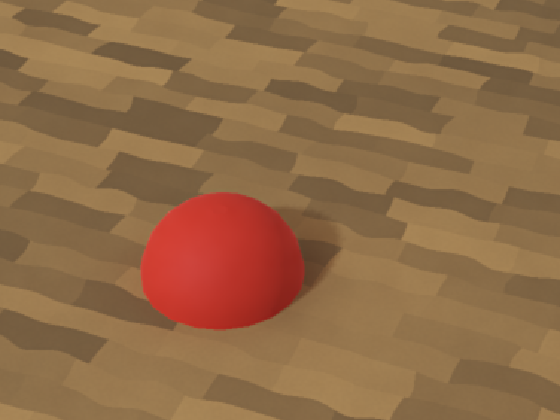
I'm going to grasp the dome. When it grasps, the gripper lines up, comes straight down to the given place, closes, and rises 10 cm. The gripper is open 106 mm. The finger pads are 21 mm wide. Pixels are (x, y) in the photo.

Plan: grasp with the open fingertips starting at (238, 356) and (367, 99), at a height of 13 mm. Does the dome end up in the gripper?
No
